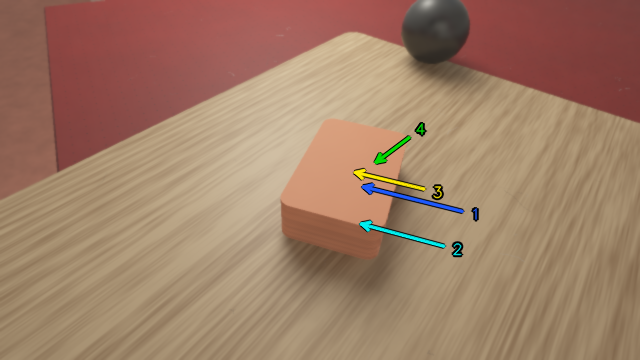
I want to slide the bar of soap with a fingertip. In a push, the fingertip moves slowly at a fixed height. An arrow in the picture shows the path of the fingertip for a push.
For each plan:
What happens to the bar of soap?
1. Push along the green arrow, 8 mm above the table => It slides along with almost no turn.
